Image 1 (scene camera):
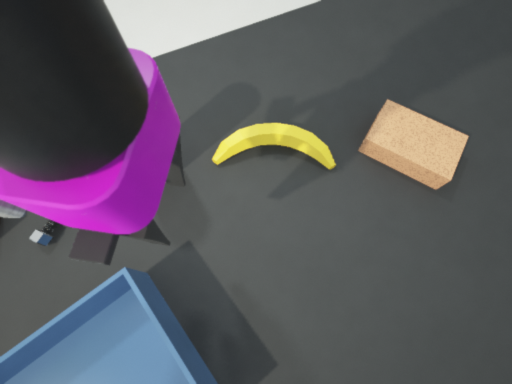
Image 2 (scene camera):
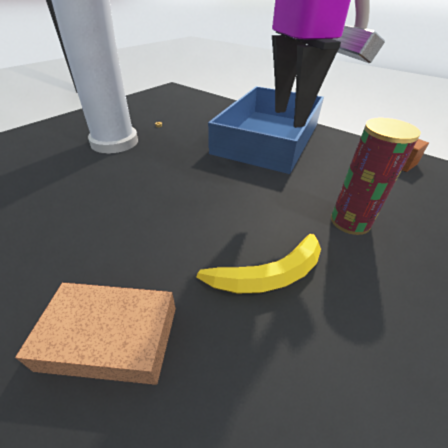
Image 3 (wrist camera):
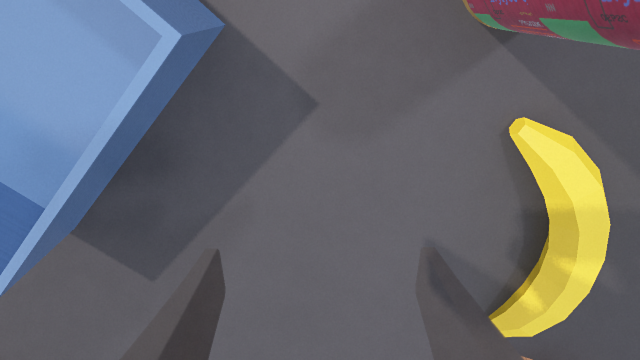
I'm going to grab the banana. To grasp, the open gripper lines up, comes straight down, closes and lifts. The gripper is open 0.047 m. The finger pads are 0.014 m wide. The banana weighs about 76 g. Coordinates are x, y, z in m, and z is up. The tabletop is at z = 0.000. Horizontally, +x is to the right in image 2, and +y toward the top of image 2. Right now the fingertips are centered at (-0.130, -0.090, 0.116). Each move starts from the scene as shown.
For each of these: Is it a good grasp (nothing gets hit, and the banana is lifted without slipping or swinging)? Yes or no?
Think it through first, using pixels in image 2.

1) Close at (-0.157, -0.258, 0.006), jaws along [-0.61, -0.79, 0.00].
Open fingertips: (262, 295) and (283, 267)
Their height above the table: 0.006 m
Way in: a finger hits the banana at (288, 256).
Answer: No

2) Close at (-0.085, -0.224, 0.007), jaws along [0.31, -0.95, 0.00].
Open fingertips: (319, 243) and (342, 272)
Their height above the table: 0.007 m
Way in: the body of the gripper hits the can at (407, 137).
Answer: No

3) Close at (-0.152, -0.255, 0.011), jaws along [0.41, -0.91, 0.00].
Open fingertips: (266, 260) and (290, 292)
Their height above the table: 0.011 m
Way in: clear.
The fingers overlap it by 0.016 m from their tips.
Width at the pads: 0.031 m
Once gripped, the pads press on it head-on.
Weight: about 76 g
Center of mass: (273, 269), 0.009 m horizontally from the middle of where it's gripped
The pads can hold that.
Answer: Yes

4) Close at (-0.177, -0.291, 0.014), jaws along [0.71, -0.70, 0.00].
Open fingertips: (240, 289) and (278, 319)
Their height above the table: 0.014 m
Way in: a finger hits the banana at (244, 279).
Answer: No
